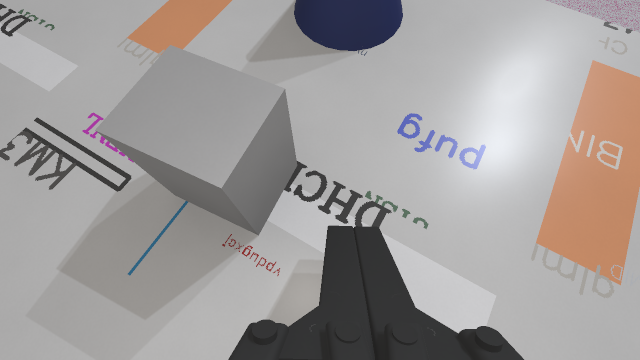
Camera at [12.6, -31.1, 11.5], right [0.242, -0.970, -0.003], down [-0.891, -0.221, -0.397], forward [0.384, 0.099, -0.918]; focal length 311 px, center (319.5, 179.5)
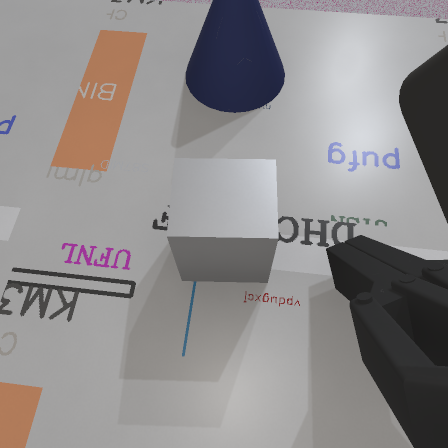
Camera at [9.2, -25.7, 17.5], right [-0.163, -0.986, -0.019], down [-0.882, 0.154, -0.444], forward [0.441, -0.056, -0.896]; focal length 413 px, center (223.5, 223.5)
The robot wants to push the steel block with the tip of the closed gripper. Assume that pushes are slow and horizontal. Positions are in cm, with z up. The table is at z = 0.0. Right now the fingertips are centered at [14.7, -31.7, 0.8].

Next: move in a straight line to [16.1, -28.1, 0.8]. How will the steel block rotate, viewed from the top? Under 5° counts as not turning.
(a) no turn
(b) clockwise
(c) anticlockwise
a
